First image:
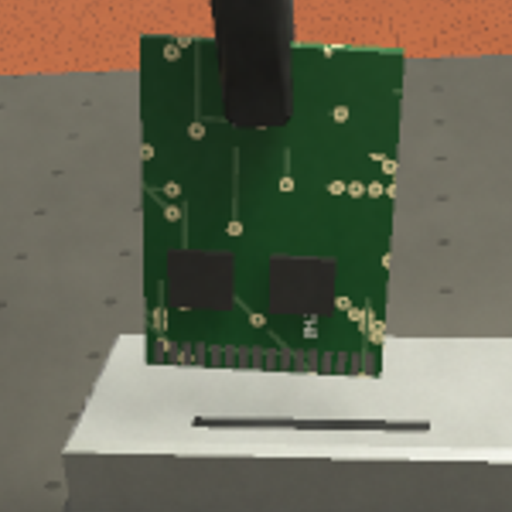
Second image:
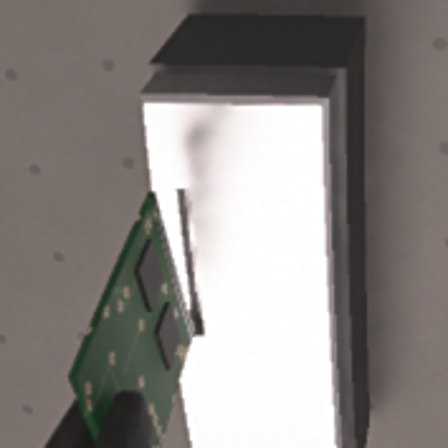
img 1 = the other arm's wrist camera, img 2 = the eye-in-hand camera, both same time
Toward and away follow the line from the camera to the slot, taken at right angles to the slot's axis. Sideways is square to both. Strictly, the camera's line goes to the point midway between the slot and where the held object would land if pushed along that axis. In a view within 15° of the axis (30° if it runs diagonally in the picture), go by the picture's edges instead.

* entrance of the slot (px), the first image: (310, 424)
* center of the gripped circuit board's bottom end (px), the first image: (263, 369)
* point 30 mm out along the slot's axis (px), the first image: (297, 235)
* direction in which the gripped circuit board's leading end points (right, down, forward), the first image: [-0.04, 0.81, 0.59]
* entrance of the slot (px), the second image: (190, 265)
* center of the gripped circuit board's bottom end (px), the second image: (173, 264)
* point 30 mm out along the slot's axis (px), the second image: (149, 358)
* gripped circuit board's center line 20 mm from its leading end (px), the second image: (146, 336)
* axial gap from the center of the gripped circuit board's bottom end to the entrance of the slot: 9.3 mm
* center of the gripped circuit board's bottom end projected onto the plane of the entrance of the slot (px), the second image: (185, 238)
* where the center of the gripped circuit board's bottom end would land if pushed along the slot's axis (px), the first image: (268, 425)

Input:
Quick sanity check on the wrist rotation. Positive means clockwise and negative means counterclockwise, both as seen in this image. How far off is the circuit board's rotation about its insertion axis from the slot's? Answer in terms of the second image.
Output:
-5°

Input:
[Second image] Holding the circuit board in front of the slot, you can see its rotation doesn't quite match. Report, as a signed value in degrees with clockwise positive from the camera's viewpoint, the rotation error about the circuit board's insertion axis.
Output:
-5 degrees

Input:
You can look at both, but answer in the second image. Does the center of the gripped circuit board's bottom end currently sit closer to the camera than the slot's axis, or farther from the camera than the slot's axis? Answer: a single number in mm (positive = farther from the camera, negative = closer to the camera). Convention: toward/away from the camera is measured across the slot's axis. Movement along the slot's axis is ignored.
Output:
-5.3

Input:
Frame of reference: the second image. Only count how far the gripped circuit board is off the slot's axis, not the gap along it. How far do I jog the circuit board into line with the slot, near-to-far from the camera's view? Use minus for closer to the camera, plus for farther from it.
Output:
+5.3 mm

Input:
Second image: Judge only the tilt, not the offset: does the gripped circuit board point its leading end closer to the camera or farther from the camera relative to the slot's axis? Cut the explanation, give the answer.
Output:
closer

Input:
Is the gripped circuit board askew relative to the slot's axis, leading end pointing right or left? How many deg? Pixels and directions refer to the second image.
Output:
3 deg left

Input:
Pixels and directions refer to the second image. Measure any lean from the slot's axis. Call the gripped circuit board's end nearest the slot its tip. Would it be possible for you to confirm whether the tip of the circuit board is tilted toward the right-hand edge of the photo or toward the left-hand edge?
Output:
It is tilted toward the left-hand edge.

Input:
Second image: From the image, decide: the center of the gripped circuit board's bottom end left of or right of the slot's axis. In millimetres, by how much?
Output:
3.2 mm left

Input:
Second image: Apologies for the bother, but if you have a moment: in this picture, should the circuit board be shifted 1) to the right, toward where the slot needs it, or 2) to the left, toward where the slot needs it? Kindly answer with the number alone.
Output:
1
